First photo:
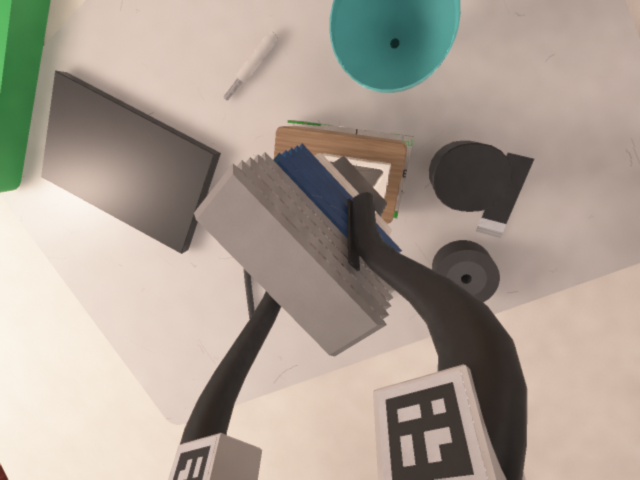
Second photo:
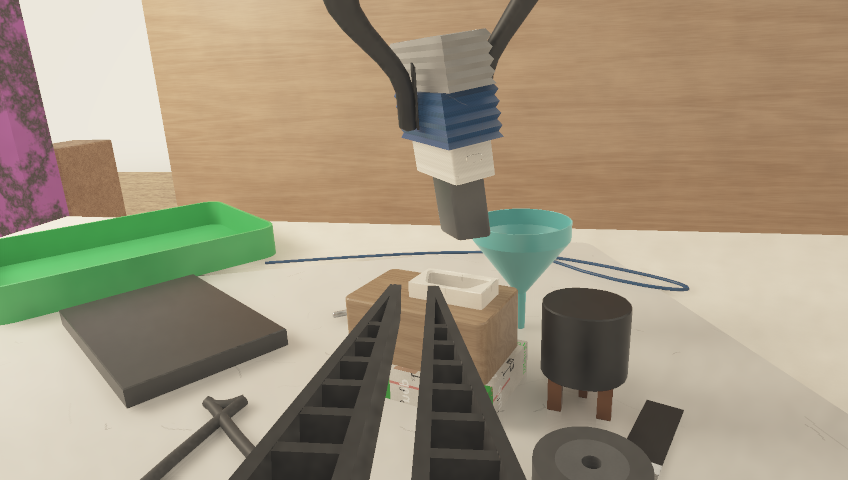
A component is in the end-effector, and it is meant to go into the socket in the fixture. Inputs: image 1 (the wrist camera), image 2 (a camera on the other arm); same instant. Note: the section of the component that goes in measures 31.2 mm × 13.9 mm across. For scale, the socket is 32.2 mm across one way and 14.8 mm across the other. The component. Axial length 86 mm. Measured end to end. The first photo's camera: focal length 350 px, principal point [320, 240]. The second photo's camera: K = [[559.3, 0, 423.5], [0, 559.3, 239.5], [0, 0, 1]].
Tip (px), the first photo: [356, 188]
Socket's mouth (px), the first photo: [352, 178]
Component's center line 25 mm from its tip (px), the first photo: [342, 203]
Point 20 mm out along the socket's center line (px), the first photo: [346, 184]
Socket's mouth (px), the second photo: [453, 279]
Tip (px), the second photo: [462, 231]
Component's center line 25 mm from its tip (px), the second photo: [454, 179]
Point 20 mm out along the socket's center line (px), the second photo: [452, 240]
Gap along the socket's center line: 24.9 mm
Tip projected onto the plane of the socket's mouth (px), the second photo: [463, 281]
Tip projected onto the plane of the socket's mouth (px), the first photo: [361, 180]
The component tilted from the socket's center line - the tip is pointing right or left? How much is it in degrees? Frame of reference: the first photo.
5° right
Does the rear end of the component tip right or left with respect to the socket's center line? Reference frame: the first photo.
Left
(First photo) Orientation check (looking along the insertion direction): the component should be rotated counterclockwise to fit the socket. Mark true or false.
True
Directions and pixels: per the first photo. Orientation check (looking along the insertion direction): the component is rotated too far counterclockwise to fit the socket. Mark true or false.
False
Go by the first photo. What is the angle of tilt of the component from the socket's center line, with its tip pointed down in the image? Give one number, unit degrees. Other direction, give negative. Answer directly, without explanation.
-5
